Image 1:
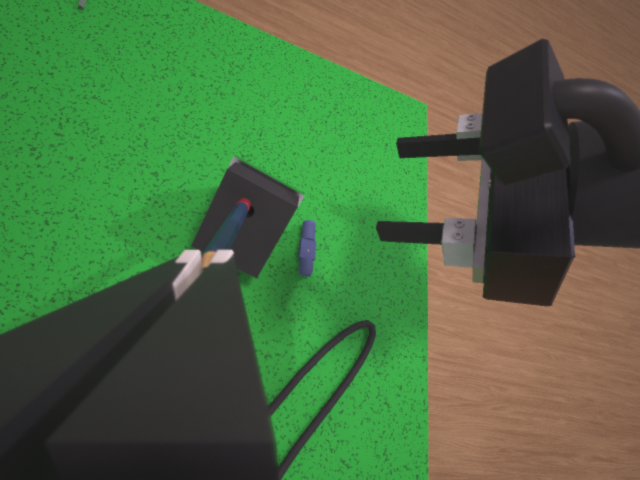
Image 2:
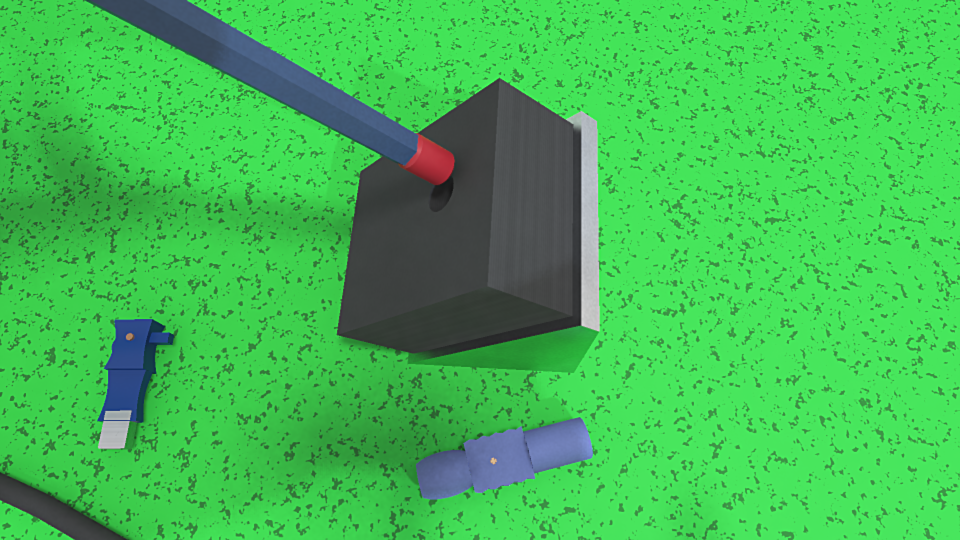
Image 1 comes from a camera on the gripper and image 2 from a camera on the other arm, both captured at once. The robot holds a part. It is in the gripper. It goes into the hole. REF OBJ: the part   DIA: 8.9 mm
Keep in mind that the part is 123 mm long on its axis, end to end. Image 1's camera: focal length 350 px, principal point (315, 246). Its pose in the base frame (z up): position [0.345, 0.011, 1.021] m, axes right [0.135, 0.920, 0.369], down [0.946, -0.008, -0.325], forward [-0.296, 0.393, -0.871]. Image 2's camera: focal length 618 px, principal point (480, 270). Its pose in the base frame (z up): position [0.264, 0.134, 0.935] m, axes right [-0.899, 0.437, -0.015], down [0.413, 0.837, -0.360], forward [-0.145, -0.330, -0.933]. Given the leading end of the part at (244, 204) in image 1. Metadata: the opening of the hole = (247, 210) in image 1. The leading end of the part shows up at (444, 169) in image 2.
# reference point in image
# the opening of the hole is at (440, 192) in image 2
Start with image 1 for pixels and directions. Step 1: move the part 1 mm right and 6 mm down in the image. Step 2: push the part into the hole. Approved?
No. Tilt the part's back end 5° left and 5° down in the image, pivoting on its leading end. Then make that move, and push it straight in.
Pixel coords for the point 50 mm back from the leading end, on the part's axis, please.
(233, 222)
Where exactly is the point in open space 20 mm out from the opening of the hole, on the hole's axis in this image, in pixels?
(241, 220)
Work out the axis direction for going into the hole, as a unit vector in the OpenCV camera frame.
[0.00, -0.40, 0.92]
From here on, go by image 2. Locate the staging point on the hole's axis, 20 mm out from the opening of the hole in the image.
(372, 162)
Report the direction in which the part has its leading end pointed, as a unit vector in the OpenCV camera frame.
[0.67, 0.28, 0.69]
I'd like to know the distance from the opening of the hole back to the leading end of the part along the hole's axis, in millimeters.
3 mm
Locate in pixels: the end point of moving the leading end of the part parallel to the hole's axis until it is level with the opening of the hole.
(452, 173)
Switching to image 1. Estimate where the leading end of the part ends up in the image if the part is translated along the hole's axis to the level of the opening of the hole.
(244, 203)
